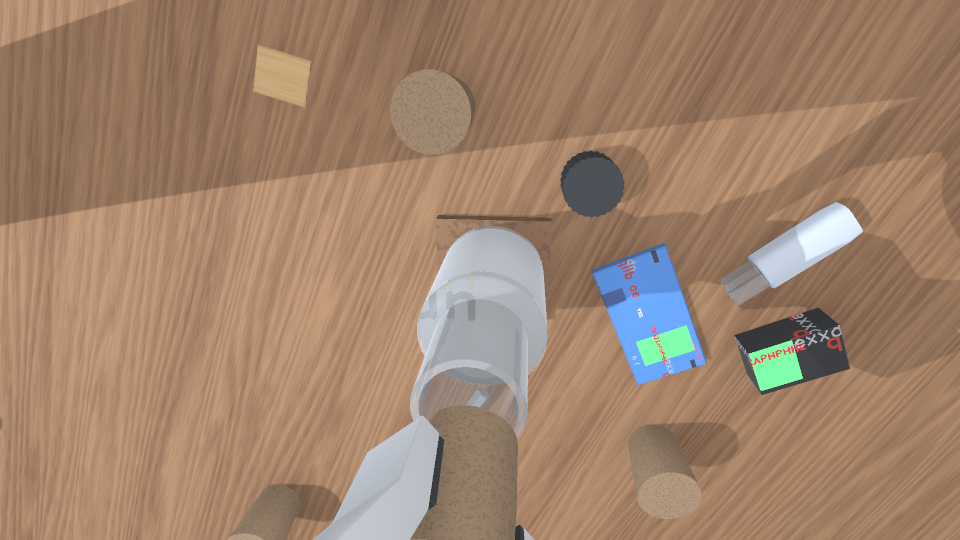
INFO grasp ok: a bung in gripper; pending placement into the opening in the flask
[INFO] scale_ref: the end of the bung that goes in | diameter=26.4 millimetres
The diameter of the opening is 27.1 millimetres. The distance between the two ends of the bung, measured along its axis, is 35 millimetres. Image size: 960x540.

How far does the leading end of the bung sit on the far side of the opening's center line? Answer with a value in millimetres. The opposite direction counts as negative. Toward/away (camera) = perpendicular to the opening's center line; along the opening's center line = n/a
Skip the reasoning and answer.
1.2
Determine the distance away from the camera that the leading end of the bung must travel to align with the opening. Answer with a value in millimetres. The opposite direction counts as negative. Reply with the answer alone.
-1.2
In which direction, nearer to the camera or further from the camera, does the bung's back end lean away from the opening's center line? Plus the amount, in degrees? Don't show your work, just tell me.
Further, 8.4 degrees
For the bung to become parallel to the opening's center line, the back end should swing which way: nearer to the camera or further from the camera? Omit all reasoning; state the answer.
Nearer
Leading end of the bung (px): [470, 440]
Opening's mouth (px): [468, 410]
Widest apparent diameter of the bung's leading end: 95 px
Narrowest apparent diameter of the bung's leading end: 64 px
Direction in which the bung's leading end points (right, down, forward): [0.15, -0.50, 0.86]
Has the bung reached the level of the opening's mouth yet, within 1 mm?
No
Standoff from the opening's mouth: 9.7 mm
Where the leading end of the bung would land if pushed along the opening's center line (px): [474, 415]
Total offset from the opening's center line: 2.3 mm
